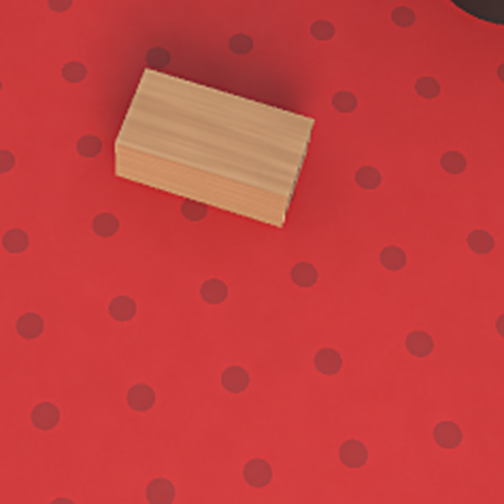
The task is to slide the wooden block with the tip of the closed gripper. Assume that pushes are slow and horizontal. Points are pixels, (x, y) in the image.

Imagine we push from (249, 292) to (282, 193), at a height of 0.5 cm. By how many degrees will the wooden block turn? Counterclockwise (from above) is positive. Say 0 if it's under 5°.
42
